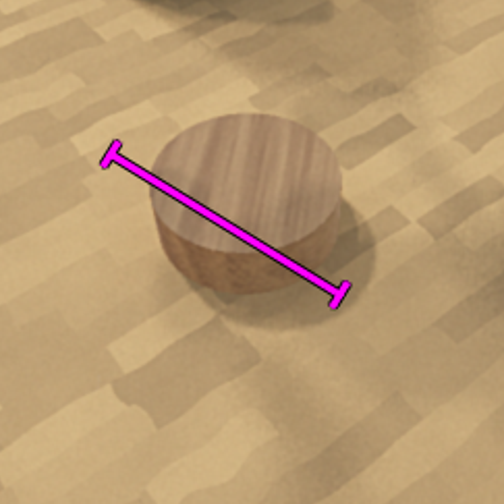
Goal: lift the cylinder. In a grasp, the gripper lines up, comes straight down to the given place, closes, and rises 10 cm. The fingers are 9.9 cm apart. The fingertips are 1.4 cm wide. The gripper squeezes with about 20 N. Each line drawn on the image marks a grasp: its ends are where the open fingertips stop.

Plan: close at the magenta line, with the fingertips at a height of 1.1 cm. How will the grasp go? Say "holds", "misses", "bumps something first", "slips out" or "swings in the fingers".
holds
